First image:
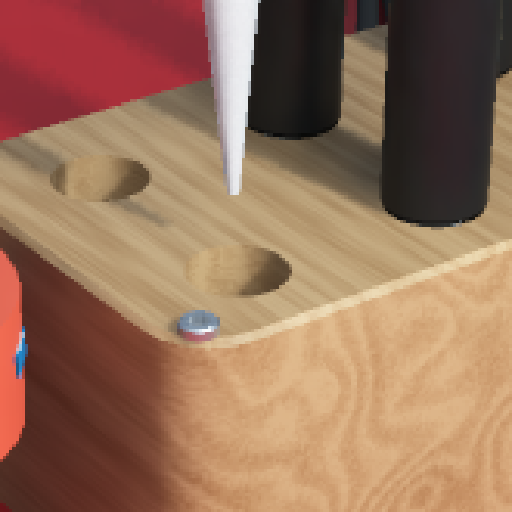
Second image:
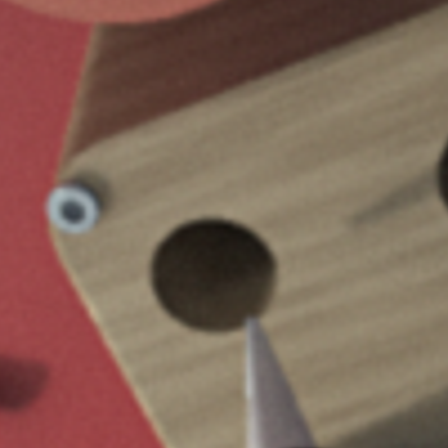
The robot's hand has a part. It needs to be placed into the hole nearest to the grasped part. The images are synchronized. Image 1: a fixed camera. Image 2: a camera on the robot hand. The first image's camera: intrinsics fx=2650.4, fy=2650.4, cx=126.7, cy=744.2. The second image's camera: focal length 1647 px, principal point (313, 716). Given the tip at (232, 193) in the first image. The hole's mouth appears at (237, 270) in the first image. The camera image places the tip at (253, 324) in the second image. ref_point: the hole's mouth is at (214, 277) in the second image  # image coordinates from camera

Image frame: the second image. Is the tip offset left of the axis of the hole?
no
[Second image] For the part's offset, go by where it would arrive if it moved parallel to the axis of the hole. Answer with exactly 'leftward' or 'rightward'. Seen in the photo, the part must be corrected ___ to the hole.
leftward
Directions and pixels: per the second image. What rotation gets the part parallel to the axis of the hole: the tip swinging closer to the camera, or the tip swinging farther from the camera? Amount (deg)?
0 deg
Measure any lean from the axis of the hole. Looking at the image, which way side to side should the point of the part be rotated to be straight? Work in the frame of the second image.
Right
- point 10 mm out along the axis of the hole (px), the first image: (238, 210)
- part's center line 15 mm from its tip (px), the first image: (231, 94)
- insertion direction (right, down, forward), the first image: [0.02, 0.78, 0.62]
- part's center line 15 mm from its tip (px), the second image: (269, 395)
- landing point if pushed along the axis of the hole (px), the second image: (255, 280)
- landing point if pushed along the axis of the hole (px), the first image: (232, 254)
